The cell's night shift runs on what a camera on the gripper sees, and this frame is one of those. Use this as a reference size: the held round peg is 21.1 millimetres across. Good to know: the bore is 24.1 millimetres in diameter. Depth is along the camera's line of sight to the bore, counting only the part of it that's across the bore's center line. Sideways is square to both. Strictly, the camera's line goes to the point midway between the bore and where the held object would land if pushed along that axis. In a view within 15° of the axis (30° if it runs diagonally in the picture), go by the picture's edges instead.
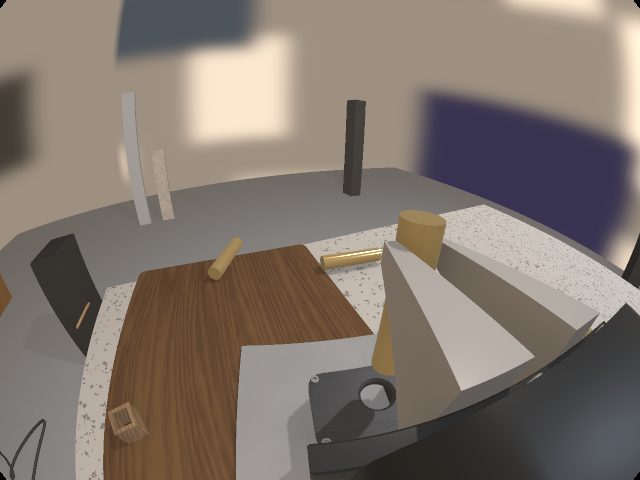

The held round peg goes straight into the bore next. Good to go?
Not yet. Swing the held round peg's tail end 3° to the near side, pivoting on its tip. Move the held round peg 2 mm right and 4 mm to the near side. Then push it straight in.
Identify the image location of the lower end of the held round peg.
(387, 362)
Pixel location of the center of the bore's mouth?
(377, 393)
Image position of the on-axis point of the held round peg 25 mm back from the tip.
(396, 335)
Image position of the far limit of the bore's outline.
(382, 381)
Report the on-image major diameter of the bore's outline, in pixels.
33
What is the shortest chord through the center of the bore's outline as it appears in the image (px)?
28
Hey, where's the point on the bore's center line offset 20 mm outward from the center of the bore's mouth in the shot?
(383, 380)
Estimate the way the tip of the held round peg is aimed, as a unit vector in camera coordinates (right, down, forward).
[-0.02, 0.92, 0.40]
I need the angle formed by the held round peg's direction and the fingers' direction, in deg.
94
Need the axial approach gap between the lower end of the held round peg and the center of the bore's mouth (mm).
34
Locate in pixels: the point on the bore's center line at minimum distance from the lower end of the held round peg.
(388, 368)
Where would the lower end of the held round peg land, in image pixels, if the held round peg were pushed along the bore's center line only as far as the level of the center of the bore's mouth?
(377, 388)
